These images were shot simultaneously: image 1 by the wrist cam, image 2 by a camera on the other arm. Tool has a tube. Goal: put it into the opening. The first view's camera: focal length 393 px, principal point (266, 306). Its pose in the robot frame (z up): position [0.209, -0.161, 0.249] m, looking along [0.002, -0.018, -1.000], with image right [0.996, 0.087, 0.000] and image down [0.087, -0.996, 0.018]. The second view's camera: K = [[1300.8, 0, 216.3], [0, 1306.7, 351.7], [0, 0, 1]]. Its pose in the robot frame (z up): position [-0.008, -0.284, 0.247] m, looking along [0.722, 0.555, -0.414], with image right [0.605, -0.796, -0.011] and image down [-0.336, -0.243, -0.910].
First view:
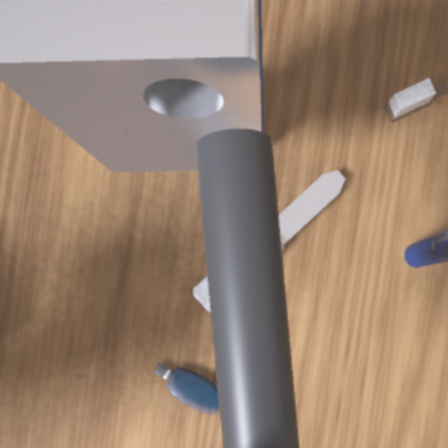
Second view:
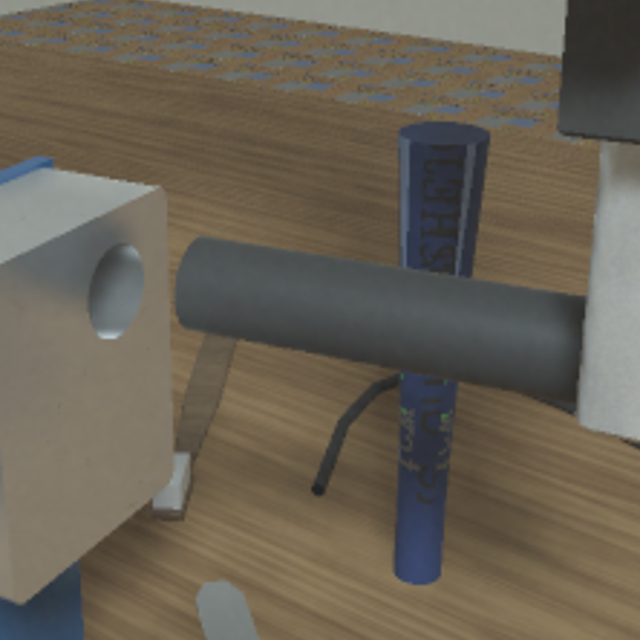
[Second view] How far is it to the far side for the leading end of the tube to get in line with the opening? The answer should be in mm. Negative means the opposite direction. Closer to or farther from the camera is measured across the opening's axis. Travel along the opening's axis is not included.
-12
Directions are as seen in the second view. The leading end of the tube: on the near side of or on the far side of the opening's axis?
Far side
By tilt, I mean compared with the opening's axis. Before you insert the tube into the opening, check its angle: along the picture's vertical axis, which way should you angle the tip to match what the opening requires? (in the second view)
Up
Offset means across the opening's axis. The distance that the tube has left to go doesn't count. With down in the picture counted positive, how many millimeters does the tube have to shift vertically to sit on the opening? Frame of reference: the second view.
5 mm
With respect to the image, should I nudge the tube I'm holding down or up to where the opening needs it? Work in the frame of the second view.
down
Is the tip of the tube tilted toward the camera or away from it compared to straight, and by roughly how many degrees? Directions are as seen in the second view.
Toward the camera, 3°
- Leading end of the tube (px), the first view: (234, 145)
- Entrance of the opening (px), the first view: (183, 100)
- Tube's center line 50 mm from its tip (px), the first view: (251, 332)
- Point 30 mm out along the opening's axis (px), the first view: (187, 214)
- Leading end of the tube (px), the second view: (197, 283)
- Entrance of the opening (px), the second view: (116, 291)
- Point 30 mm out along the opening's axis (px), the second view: (239, 318)
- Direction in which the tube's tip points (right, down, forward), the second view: [-0.89, -0.18, 0.42]
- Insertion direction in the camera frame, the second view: [-0.86, -0.20, 0.47]
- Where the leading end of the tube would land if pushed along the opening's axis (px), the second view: (150, 273)
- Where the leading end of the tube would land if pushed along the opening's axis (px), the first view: (232, 99)
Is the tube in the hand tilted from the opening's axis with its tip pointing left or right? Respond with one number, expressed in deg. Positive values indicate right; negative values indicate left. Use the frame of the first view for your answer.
-4
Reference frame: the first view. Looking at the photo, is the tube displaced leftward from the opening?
No
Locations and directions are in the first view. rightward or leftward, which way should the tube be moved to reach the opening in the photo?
leftward
